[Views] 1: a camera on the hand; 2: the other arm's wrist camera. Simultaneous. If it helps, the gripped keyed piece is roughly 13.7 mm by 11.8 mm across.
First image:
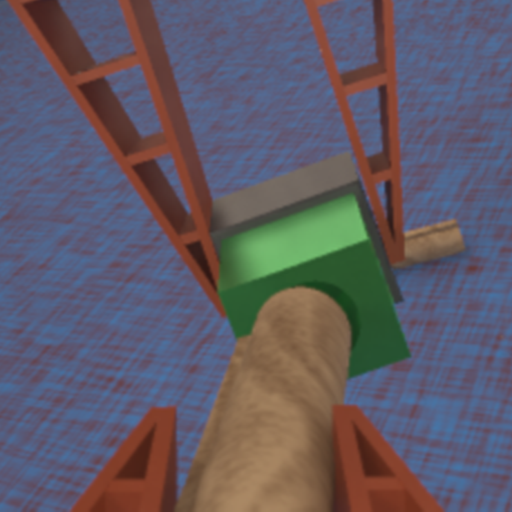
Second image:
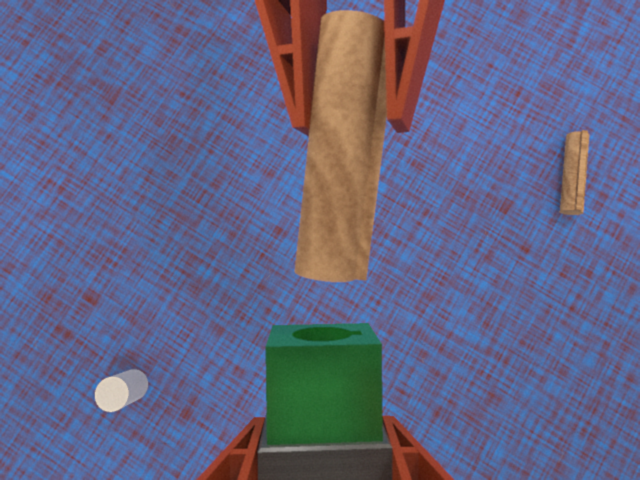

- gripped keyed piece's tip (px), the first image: (302, 335)
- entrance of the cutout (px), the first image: (315, 325)
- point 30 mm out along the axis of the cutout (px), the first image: (334, 460)
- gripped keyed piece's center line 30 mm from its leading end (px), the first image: (271, 473)
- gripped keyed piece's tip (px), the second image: (325, 274)
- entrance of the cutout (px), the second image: (322, 333)
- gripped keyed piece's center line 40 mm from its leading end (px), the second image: (349, 59)
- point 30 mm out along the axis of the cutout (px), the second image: (320, 186)
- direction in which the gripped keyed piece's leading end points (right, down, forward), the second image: [-0.11, 0.99, 0.11]
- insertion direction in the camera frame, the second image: [0.01, 1.00, 0.01]
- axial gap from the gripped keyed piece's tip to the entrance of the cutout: 12.7 mm
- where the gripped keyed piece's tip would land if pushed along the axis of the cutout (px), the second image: (325, 340)
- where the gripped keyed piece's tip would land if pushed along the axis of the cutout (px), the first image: (297, 289)

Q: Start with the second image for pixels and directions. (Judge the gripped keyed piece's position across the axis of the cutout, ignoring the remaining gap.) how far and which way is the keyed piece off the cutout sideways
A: 0.7 mm right

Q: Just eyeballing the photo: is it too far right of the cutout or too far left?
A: It's too far right.

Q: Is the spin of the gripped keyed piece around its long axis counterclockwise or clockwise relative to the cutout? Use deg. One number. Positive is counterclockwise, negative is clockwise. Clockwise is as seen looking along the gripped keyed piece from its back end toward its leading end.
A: -3

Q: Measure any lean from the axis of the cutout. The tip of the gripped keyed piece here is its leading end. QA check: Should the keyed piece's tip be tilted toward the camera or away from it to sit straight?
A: The tip should be tilted 6° toward the camera.

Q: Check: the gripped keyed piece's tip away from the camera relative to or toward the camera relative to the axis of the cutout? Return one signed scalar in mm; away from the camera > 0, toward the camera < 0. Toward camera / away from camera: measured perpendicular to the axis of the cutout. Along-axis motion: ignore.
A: -5.5
